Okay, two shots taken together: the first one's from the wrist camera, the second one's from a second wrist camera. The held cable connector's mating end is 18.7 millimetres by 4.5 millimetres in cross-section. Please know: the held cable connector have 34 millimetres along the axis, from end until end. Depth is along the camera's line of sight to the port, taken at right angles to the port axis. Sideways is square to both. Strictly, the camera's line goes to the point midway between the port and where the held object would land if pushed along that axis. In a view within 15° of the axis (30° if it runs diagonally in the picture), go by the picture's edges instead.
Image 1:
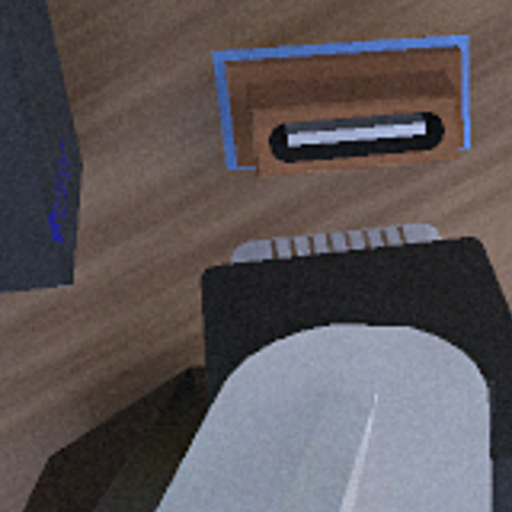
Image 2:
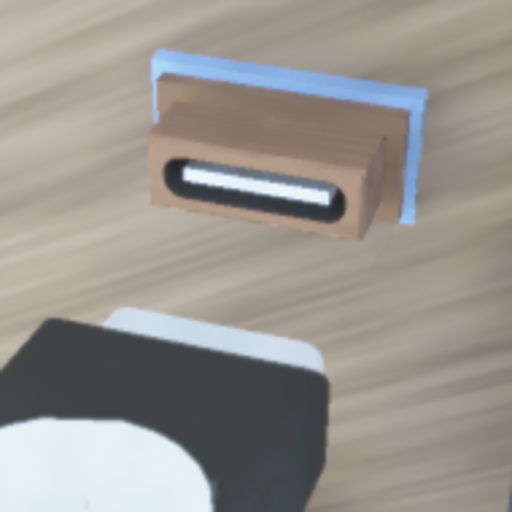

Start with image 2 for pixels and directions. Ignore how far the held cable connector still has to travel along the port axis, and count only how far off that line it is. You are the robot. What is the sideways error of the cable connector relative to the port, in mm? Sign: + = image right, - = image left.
+4 mm
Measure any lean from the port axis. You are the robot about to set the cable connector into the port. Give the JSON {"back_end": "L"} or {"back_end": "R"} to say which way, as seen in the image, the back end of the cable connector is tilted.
{"back_end": "L"}
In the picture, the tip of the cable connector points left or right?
right
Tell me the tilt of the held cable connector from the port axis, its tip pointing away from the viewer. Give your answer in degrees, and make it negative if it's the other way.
3
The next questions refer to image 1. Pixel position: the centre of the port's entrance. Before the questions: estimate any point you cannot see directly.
(358, 137)
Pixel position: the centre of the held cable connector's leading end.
(337, 251)
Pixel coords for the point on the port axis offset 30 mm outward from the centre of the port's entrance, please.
(399, 270)
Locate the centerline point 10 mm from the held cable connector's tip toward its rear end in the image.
(352, 314)
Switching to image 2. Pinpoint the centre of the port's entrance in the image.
(253, 190)
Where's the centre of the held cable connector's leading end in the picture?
(216, 345)
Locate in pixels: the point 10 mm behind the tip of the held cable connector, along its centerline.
(171, 412)
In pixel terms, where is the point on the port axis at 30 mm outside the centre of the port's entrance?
(139, 368)
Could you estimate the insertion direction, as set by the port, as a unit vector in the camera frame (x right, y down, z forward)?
[0.27, -0.57, 0.78]
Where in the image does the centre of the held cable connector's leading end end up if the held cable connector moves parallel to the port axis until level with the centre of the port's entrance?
(301, 197)
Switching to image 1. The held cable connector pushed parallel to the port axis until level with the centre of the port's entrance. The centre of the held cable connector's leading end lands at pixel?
(312, 141)
